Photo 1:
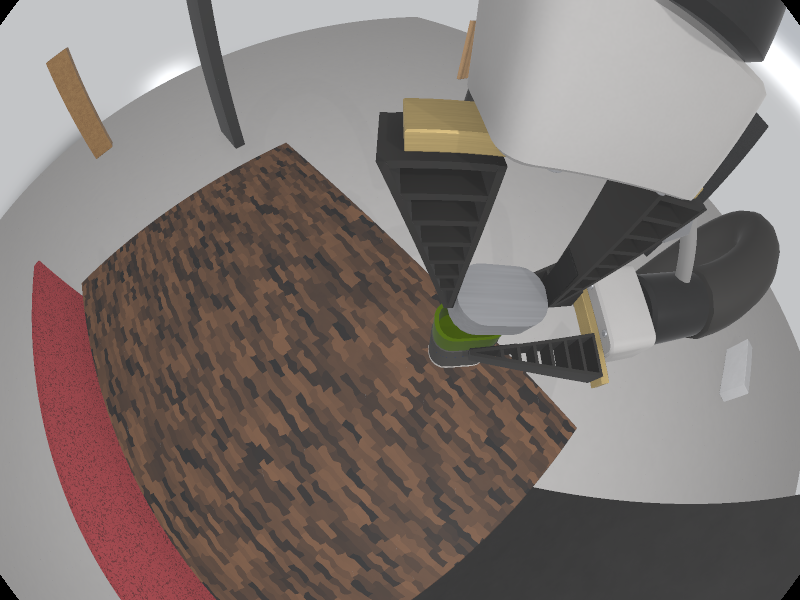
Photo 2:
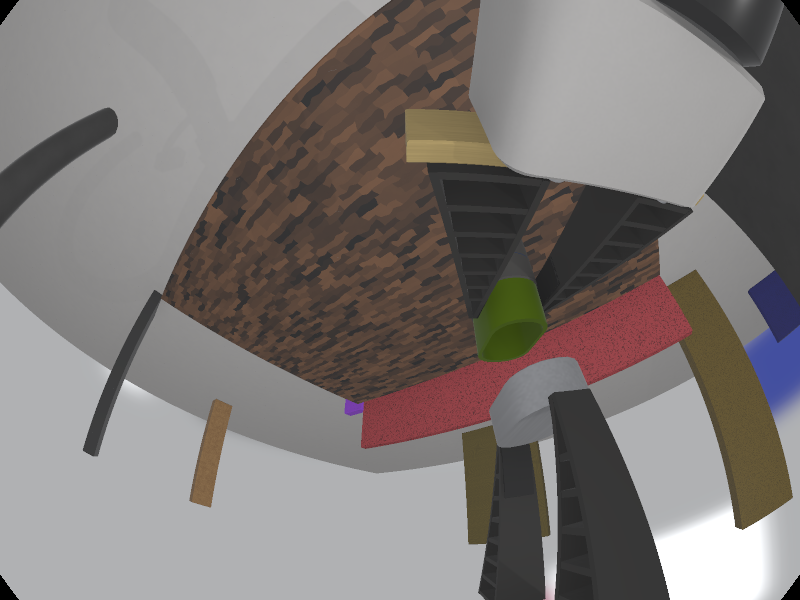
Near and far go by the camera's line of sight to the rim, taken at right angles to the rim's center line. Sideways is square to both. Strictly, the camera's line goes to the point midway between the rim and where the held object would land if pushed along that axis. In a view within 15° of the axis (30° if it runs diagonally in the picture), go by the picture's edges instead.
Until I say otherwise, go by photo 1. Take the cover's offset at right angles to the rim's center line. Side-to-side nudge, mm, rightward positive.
-6.7 mm
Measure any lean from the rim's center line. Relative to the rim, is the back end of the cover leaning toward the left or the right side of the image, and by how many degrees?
Toward the right side, 11 degrees
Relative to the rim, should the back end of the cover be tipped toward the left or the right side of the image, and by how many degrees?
Toward the left side, 11 degrees
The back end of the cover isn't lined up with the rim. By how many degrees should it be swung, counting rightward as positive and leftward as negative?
-11°
